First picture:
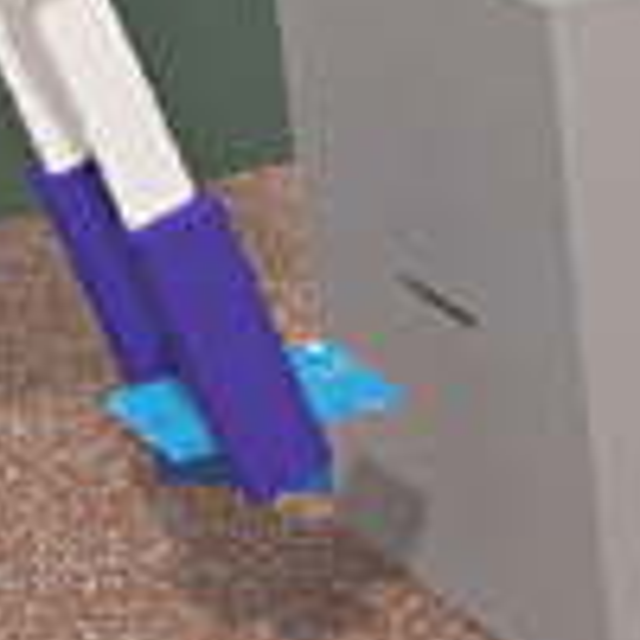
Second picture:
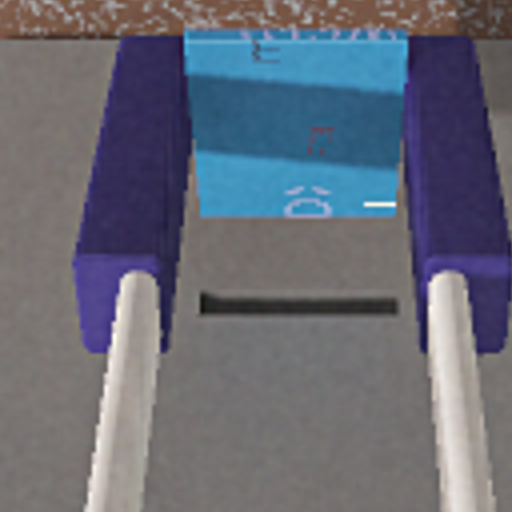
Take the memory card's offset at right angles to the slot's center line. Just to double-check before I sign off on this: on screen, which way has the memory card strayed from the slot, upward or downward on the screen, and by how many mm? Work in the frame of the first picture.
Downward, 6 mm
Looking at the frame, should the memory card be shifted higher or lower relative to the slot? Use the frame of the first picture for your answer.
Higher
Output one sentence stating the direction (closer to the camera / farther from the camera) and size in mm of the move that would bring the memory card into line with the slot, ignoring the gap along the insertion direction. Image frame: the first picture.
Move it 2 mm closer to the camera.
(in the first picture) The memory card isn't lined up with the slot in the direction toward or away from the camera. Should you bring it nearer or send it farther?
Nearer
